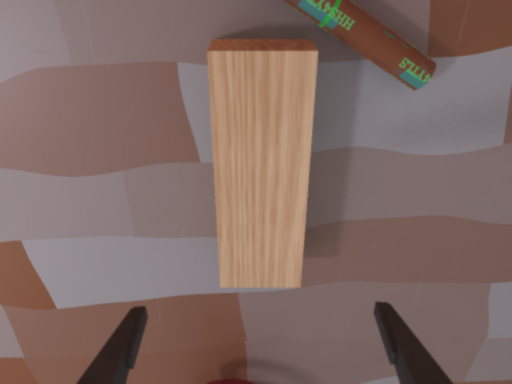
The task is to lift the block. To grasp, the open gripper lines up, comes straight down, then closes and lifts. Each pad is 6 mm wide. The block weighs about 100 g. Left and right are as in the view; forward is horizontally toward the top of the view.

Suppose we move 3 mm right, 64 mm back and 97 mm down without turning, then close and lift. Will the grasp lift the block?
Yes

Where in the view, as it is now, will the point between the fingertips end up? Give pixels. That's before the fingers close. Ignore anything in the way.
(262, 266)

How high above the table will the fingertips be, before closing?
10 mm
